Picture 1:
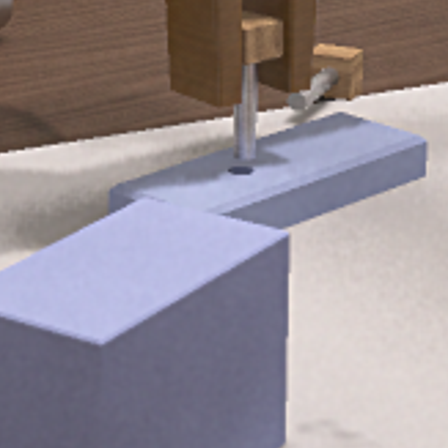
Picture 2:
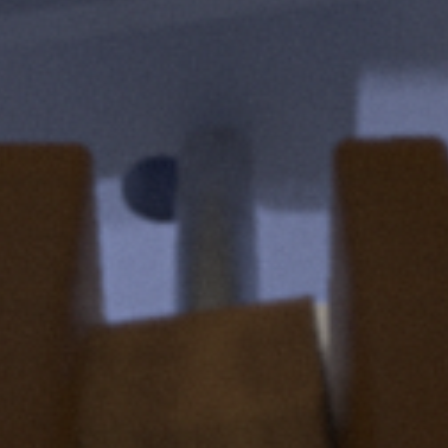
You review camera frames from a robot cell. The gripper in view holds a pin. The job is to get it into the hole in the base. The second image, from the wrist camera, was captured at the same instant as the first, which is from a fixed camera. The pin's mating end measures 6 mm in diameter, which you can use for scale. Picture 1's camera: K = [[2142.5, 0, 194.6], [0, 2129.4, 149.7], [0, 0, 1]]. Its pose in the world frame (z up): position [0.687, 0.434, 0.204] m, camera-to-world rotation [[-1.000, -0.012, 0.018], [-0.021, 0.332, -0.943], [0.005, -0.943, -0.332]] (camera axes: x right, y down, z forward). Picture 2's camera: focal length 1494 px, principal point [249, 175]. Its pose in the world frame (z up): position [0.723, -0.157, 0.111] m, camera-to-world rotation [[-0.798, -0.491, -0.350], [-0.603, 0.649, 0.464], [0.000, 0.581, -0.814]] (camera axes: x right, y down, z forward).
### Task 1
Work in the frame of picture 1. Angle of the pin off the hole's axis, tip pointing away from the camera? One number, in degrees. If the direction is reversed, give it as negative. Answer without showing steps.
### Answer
-2
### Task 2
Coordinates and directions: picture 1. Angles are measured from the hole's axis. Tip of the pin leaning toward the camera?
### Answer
Yes
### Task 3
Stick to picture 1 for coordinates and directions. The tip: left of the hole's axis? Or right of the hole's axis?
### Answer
right
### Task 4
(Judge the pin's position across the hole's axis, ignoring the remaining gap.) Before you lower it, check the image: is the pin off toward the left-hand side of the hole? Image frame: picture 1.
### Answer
No
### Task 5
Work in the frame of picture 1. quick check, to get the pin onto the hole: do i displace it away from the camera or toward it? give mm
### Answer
toward the camera, 6 mm
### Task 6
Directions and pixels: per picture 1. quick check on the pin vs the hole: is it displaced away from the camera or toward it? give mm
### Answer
away from the camera, 6 mm
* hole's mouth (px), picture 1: [241, 170]
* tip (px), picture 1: [244, 156]
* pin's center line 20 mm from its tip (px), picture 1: [245, 84]
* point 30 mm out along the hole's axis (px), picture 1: [242, 62]
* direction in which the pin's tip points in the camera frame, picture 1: [0.00, 0.96, 0.29]
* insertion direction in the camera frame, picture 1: [-0.01, 0.94, 0.33]
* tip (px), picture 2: [216, 158]
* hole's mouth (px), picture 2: [162, 190]
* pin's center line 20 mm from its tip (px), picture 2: [216, 317]
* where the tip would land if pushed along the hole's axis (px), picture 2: [216, 145]
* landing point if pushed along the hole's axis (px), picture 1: [244, 162]
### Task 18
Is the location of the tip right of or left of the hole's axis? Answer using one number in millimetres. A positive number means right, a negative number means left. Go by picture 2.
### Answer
4
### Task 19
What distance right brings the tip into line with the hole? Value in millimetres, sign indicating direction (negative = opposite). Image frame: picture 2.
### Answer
-4
